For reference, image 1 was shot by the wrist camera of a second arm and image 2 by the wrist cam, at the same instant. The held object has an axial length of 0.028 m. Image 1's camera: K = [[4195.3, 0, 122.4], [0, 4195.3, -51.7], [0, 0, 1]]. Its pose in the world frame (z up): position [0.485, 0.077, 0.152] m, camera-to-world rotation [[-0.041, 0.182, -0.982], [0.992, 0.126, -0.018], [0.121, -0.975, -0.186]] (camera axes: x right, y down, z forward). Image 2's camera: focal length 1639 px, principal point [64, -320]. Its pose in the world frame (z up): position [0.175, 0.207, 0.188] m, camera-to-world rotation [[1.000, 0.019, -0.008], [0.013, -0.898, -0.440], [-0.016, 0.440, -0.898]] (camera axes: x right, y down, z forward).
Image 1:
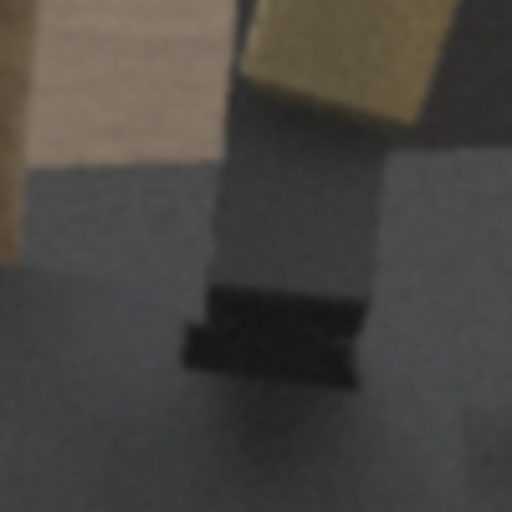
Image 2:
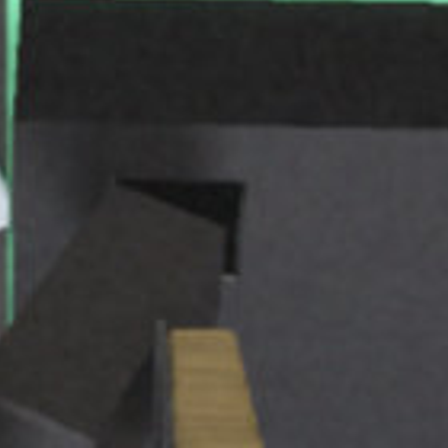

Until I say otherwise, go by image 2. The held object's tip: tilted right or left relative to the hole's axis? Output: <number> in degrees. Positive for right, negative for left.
+28.1
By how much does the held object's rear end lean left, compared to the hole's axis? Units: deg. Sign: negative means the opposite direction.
+28.1
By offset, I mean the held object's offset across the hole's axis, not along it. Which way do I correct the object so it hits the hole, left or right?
right
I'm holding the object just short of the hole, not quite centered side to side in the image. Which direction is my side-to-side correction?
Rightward.
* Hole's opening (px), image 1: [269, 355]
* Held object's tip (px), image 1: [285, 316]
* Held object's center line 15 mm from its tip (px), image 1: [304, 121]
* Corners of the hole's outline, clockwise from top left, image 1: [189, 321], [351, 342], [354, 389], [184, 367]
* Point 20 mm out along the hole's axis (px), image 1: [304, 92]
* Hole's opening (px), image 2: [176, 231]
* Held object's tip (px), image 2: [168, 246]
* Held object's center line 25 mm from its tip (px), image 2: [41, 441]
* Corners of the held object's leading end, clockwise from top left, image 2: [120, 185], [222, 226], [216, 307], [118, 265]
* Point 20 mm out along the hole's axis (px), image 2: [186, 399]
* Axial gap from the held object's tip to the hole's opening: 2.8 mm
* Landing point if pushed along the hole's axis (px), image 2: [167, 225]
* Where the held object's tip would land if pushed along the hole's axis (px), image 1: [280, 353]
